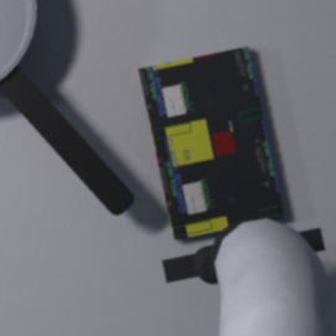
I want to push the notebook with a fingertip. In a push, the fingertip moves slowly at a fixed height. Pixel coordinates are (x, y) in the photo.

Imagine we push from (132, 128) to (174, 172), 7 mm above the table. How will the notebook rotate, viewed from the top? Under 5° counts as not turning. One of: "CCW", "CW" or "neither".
CCW
